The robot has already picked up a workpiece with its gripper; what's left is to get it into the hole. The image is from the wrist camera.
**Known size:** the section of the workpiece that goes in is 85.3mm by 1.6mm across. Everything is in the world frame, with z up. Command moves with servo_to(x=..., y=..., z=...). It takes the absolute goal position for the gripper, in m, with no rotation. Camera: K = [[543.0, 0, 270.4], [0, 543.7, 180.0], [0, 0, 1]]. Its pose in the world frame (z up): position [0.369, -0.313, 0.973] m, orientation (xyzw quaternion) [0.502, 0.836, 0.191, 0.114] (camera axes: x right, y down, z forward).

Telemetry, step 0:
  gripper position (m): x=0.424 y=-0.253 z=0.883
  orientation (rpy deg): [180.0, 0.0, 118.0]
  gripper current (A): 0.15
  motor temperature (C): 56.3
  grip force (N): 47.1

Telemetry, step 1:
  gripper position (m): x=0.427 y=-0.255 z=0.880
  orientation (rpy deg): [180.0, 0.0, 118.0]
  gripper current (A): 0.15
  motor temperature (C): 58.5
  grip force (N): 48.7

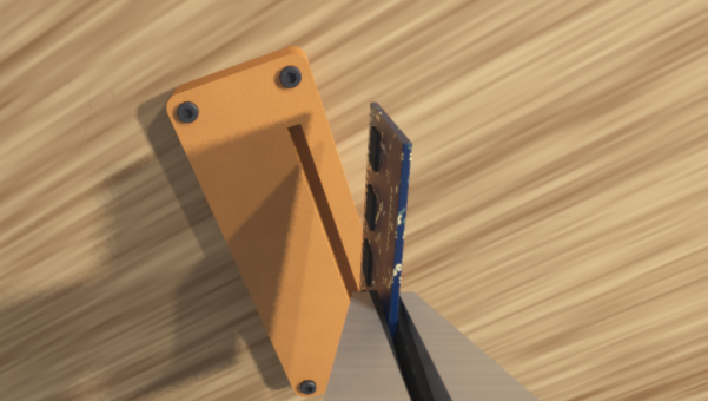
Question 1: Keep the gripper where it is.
servo_to(x=0.427, y=-0.255, z=0.880)

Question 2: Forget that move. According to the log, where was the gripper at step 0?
x=0.424 y=-0.253 z=0.883

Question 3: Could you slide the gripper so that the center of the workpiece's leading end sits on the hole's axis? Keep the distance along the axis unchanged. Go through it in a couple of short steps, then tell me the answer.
Now at x=0.427 y=-0.255 z=0.880
Move by x=0.011 y=0.001 z=0.000
x: 0.427 + 0.011 = 0.438
y: -0.255 + 0.001 = -0.254
z: 0.880 + 0.000 = 0.880
Answer: servo_to(x=0.438, y=-0.254, z=0.880)
